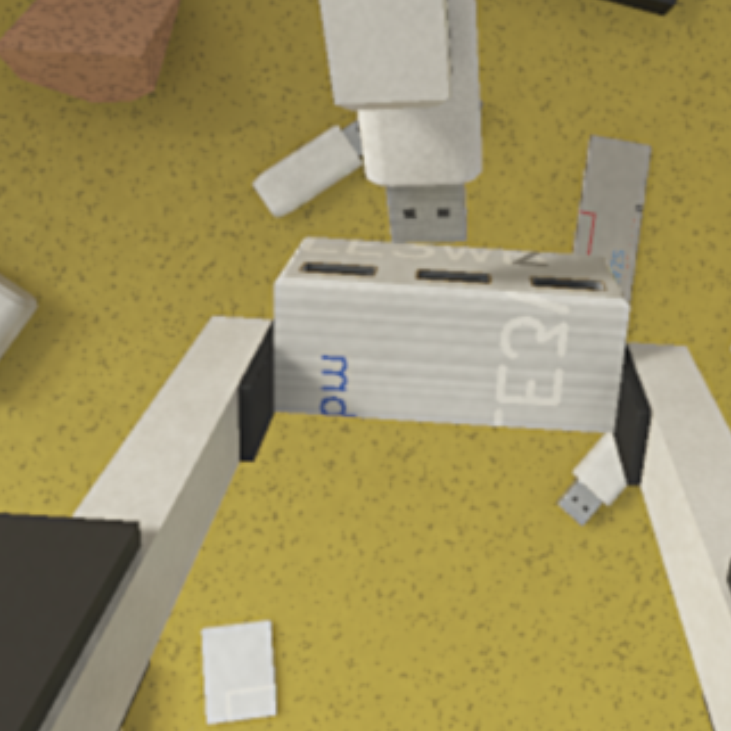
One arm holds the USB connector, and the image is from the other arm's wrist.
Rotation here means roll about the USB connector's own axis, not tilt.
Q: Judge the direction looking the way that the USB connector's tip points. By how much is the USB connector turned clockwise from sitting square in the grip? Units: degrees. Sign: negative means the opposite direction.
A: 1
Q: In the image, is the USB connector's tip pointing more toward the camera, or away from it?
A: away
